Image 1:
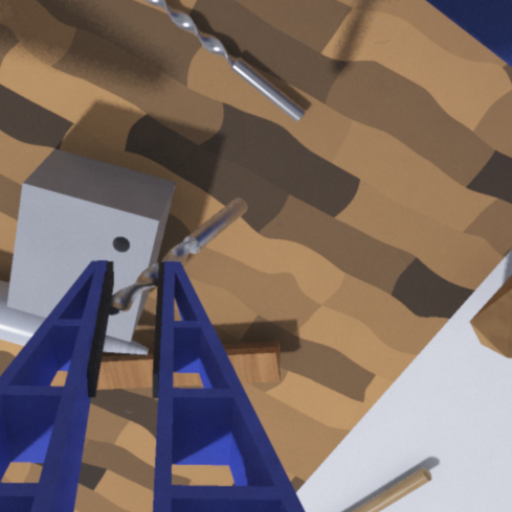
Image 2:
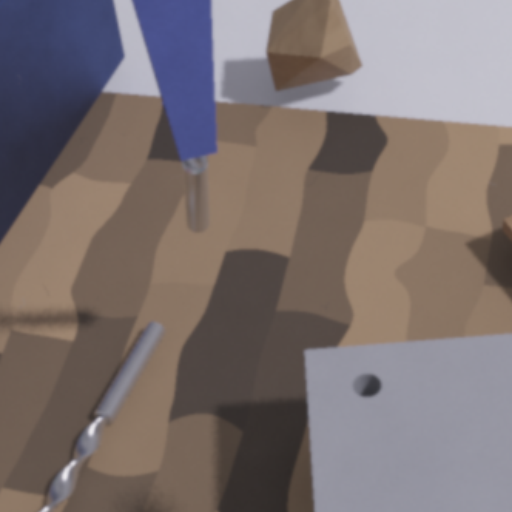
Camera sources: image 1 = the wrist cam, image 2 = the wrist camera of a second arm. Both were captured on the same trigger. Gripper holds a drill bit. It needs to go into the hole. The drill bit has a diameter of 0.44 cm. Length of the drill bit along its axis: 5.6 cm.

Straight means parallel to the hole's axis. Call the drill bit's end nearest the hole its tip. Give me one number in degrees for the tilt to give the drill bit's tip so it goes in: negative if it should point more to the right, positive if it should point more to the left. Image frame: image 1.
+20°
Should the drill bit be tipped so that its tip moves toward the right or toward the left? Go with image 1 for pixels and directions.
Its tip should move toward the left.
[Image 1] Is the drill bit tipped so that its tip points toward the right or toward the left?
Its tip points toward the right.
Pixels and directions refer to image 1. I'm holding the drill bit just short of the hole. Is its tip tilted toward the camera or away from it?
Toward the camera.
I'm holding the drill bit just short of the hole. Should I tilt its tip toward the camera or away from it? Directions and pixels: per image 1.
Away from the camera.
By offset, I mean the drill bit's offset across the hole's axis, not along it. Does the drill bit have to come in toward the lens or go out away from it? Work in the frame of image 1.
out
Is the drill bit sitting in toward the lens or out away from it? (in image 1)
in
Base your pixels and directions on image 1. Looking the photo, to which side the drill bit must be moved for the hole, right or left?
Left
